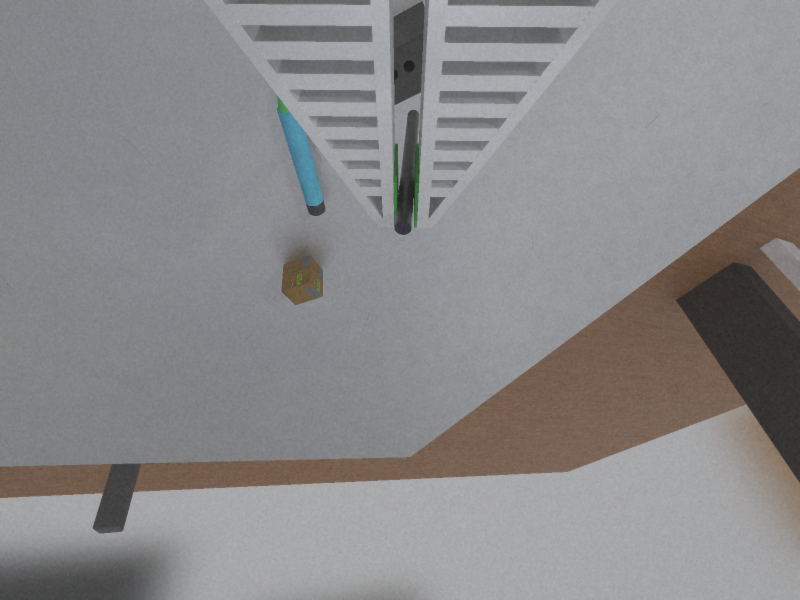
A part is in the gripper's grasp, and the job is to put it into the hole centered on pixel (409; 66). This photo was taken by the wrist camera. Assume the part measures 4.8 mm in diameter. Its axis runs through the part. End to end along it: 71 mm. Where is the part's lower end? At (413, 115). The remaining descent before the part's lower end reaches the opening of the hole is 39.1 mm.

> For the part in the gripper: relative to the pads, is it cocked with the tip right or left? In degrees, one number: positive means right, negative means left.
3

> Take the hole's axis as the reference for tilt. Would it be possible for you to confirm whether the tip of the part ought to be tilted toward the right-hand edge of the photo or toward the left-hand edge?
It ought to be tilted toward the left-hand edge.

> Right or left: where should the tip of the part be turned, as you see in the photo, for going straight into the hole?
left

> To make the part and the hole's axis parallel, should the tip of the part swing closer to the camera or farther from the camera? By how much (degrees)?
Closer, 8 degrees

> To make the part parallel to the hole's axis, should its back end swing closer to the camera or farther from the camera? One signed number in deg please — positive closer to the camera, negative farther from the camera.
-8
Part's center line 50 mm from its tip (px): (406, 186)
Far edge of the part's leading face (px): (415, 121)
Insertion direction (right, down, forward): [-0.12, -0.80, 0.59]
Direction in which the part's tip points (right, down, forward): [0.06, -0.75, 0.66]
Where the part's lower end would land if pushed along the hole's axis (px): (401, 71)
